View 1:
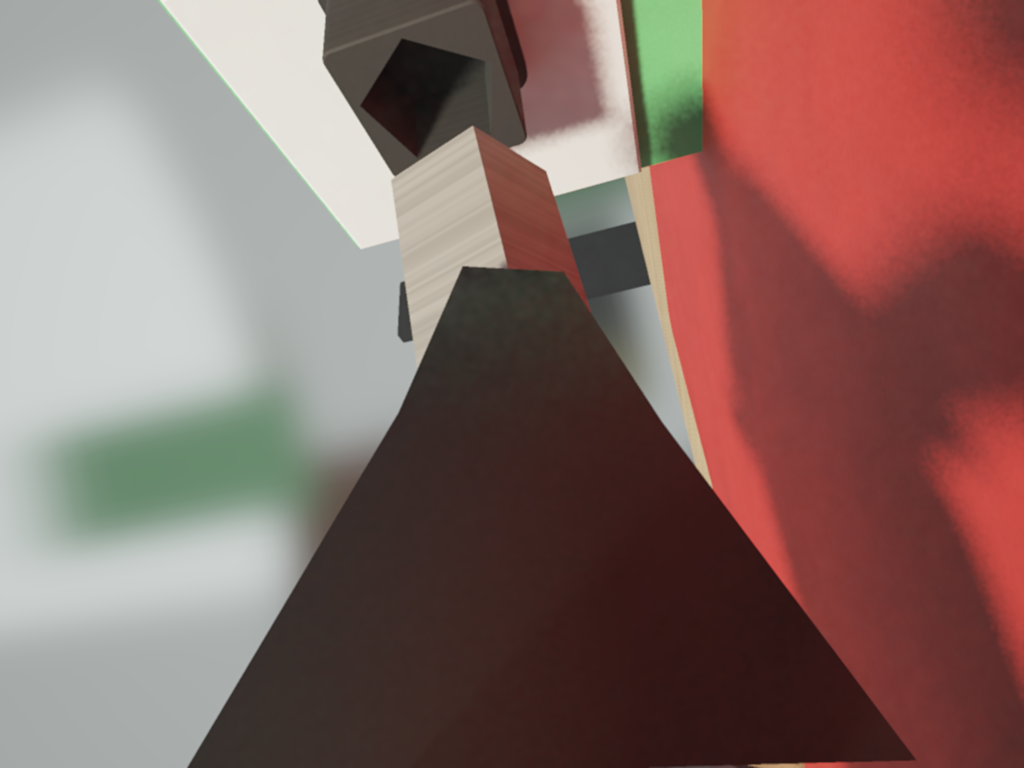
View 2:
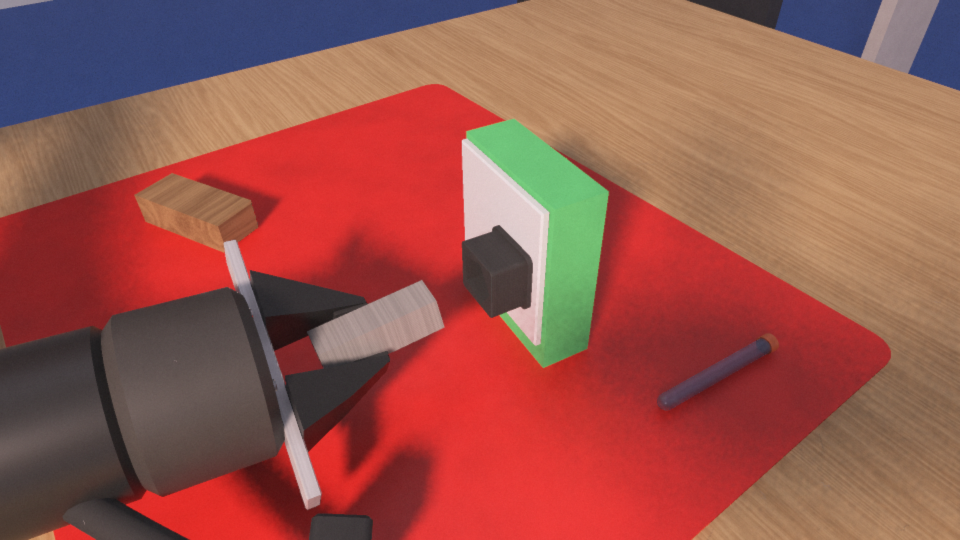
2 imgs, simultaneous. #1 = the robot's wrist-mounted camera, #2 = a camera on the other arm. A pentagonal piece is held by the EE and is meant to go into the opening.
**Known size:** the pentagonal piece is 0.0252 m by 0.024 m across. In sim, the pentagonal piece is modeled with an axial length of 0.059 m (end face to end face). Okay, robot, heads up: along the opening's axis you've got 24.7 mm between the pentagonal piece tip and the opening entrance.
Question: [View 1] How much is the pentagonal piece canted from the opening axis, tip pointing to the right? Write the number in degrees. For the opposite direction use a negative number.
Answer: -6

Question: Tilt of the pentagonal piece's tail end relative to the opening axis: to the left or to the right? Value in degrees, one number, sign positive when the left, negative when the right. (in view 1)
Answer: -6

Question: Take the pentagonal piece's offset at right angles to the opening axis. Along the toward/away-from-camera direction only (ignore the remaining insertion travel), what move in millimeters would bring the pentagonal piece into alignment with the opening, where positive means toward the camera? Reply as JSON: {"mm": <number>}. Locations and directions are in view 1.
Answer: {"mm": -2}

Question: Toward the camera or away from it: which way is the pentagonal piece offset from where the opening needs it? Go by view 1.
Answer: Toward

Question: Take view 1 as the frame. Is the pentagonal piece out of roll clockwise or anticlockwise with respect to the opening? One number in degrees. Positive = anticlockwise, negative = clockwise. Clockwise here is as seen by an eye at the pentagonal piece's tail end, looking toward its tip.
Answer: -22

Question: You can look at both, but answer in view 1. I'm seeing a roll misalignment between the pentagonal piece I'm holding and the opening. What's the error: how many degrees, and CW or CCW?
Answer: 22° CW

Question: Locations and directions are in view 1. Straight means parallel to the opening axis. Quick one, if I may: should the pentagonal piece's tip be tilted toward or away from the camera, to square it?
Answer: Toward

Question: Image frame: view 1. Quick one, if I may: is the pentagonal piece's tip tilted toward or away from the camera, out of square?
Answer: Away
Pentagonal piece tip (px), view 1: (469, 194)
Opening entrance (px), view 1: (432, 103)
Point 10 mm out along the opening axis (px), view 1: (434, 141)
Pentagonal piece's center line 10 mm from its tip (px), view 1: (479, 239)
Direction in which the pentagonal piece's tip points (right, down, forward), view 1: [-0.19, -0.86, 0.47]
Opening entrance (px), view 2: (476, 279)
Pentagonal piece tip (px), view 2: (431, 304)
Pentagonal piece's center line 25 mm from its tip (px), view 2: (384, 326)
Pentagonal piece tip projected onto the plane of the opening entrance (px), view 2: (476, 288)
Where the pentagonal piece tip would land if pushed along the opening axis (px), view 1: (461, 94)
